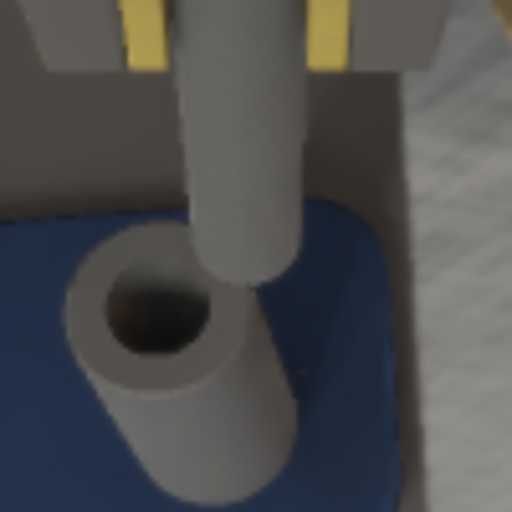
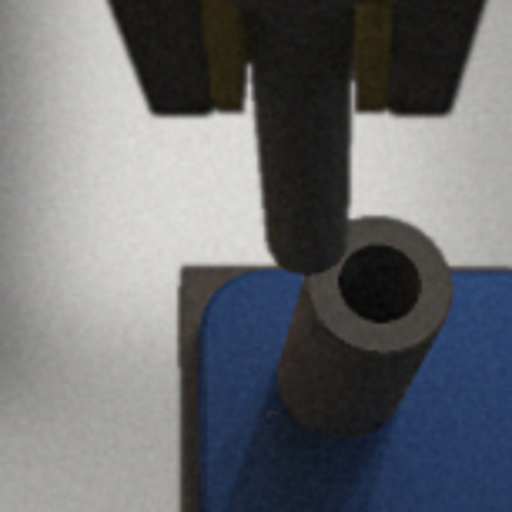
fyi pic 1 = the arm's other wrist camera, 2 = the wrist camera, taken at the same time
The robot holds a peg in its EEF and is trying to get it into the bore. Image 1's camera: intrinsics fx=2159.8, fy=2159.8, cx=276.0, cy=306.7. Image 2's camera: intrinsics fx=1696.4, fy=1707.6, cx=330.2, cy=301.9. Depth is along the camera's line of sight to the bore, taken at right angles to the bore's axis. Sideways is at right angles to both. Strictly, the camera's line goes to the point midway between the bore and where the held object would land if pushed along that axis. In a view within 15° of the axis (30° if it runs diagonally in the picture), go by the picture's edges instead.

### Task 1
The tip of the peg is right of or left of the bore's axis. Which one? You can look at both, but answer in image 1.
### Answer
Right
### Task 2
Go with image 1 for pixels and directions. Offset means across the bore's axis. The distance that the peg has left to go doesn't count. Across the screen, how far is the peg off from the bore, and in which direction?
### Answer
8.3 mm to the right
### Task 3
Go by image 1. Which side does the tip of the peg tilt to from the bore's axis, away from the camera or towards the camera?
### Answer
Away
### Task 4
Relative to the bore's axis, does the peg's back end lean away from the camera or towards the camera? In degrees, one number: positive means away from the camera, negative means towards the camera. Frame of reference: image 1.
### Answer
-3
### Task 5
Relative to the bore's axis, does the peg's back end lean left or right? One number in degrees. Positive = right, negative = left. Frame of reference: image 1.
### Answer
6
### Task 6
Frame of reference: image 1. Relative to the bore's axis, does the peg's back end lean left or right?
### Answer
Right
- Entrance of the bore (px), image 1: [157, 306]
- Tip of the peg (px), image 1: [246, 234]
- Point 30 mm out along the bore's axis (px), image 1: [80, 146]
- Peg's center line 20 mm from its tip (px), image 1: [242, 116]
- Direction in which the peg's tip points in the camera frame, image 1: [0.00, 0.35, 0.94]
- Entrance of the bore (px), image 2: [379, 283]
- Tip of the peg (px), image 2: [307, 235]
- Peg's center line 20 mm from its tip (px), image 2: [303, 141]
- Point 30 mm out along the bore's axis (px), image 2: [431, 157]
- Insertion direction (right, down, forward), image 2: [-0.12, 0.34, 0.93]
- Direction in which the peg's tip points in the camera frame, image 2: [0.00, 0.35, 0.94]
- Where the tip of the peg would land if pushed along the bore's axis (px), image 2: [293, 283]
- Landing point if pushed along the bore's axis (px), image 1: [267, 296]
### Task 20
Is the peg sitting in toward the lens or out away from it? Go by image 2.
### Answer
in
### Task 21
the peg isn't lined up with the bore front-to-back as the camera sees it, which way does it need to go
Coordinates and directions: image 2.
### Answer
back, away from the camera
